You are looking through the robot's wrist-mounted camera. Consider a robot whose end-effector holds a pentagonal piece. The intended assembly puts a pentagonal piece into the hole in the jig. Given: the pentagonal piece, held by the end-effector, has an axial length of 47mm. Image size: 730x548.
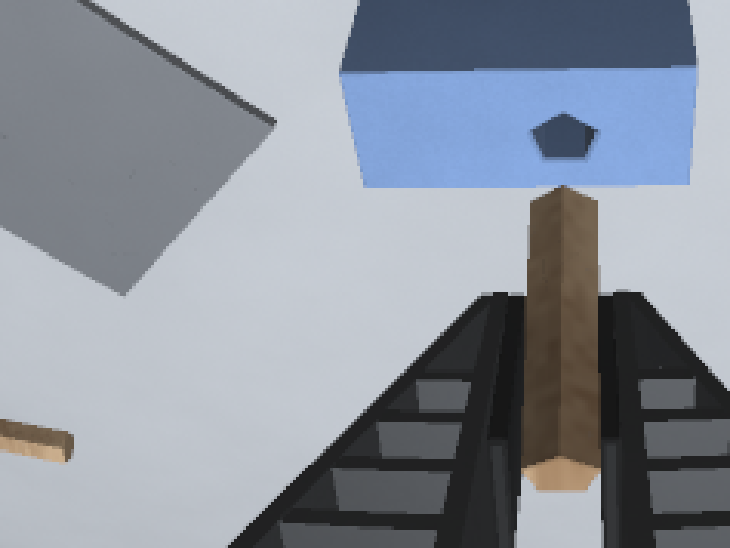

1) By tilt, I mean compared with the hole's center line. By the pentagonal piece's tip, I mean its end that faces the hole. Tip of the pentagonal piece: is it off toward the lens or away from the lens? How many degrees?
Toward the lens, 2°
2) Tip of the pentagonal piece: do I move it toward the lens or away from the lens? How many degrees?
Away from the lens, 2°
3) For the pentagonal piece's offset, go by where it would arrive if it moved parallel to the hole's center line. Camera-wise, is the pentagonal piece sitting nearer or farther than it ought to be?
farther
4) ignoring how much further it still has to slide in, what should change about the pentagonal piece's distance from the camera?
make it closer
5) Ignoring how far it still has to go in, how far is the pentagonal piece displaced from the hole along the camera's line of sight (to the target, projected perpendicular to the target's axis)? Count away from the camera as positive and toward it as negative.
+3.7 mm
